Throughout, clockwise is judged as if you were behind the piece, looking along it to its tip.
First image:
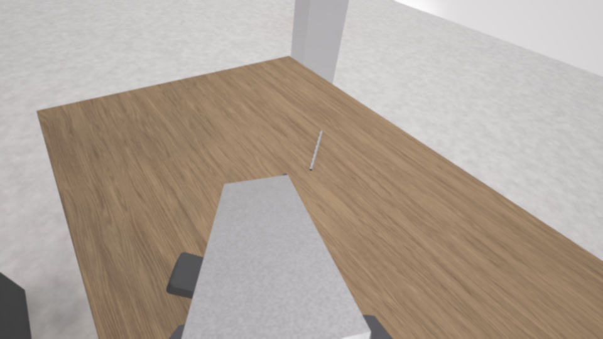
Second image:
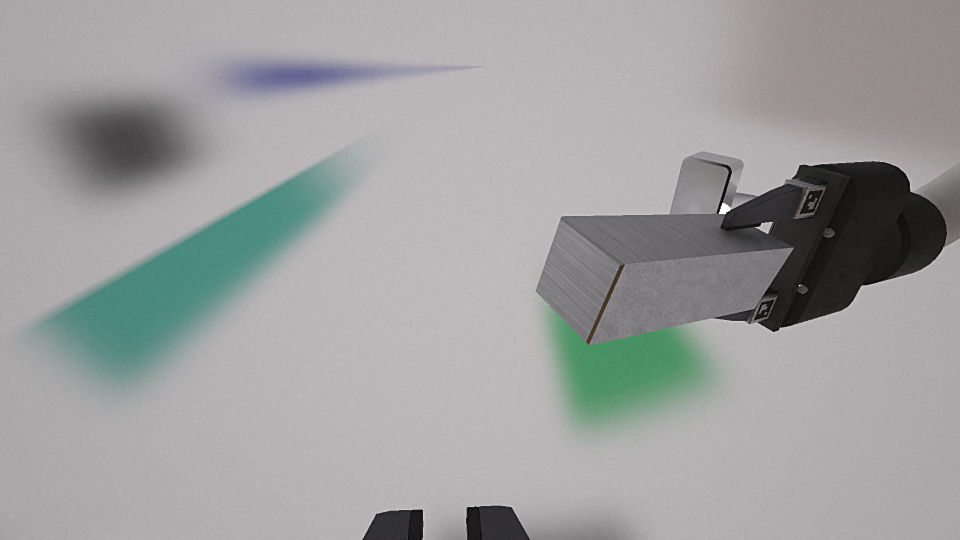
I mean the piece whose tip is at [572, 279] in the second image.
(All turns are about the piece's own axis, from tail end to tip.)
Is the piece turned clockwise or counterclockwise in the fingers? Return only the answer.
counterclockwise

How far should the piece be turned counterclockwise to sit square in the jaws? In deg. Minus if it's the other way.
-6

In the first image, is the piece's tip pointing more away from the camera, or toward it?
away
